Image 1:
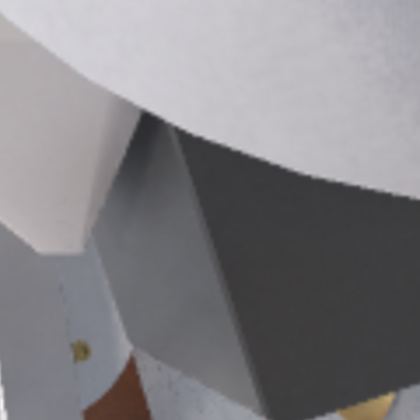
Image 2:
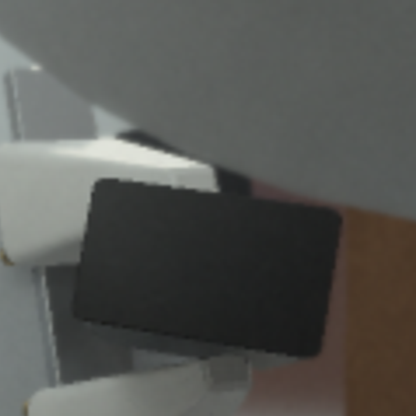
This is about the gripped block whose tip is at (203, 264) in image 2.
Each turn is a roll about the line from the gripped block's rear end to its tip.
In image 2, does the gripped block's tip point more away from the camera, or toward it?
toward

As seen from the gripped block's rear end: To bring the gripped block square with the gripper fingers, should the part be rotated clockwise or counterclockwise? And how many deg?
clockwise, 19 deg

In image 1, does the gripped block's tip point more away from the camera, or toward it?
away
